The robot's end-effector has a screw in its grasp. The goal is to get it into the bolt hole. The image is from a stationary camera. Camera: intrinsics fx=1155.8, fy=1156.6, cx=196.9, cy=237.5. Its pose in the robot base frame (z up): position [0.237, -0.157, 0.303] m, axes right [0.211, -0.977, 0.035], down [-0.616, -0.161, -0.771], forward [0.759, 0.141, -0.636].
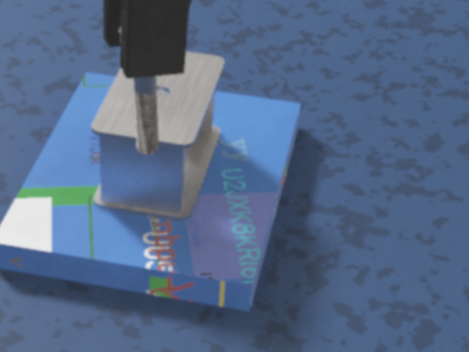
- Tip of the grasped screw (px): [147, 147]
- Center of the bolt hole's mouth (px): [158, 92]
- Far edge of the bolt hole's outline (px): [158, 85]
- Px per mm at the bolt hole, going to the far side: 1.4
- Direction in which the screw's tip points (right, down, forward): [0.00, 0.65, 0.76]
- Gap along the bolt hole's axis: 0.8 mm
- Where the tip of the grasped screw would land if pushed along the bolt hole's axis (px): [147, 149]
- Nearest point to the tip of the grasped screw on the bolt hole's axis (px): [158, 90]
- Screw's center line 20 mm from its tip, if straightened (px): [148, 100]
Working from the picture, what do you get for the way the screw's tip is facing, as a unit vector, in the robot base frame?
[0.18, 0.01, -0.98]
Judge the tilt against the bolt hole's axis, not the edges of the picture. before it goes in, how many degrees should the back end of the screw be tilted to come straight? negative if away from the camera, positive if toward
-10°
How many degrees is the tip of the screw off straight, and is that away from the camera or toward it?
10°, away from the camera
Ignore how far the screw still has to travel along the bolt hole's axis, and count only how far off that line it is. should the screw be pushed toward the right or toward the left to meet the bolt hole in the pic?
toward the right
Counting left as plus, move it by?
-3.7 mm
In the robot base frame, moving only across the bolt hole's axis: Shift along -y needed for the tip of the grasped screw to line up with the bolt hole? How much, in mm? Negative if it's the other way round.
-5.3
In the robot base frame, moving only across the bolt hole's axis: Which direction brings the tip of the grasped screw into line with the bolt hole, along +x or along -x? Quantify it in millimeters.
38.1 mm +x
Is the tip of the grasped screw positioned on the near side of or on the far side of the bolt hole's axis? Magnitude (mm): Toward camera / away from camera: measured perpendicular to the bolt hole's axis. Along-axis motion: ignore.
38.3 mm to the near side
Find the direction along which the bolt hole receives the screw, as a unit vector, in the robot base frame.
[0.00, 0.00, -1.00]
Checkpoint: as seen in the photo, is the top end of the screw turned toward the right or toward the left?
left
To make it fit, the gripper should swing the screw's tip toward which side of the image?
Left
